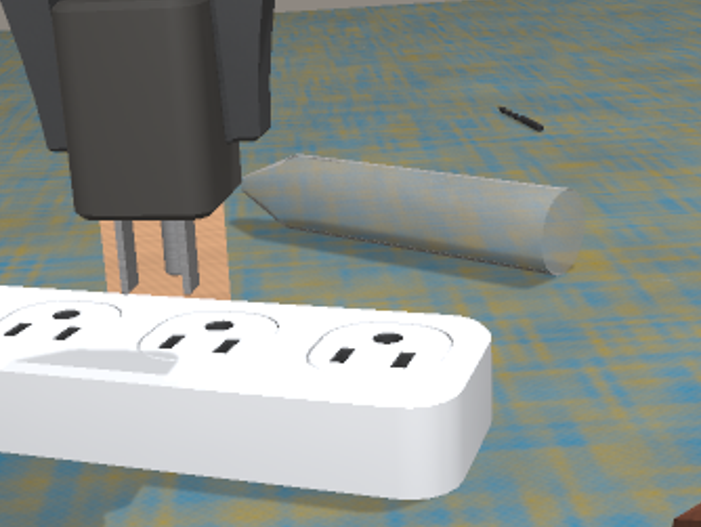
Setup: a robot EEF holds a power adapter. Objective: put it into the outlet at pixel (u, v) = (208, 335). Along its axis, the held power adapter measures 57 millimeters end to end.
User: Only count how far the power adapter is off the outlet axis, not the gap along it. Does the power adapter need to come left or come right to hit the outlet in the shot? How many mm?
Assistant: Right, 7.3 mm
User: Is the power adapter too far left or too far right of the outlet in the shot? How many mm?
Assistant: Left, 7.3 mm
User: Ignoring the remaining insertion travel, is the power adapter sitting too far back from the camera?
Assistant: No.
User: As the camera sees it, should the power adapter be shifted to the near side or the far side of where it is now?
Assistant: the far side
